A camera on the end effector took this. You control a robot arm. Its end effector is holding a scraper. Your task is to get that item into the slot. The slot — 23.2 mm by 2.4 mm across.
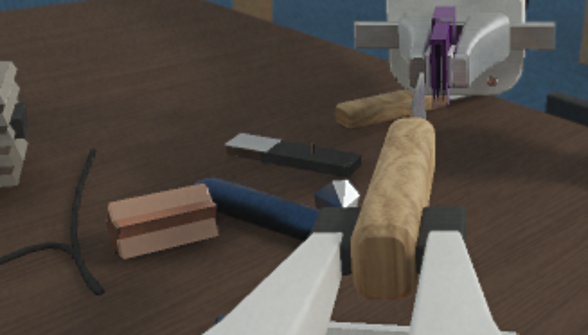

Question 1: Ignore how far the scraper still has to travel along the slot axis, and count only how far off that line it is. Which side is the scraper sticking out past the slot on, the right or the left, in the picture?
left
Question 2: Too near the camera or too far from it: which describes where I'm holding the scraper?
Too far from it.
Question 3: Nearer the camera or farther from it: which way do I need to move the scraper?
Nearer the camera.
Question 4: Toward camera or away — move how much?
6 mm toward the camera.
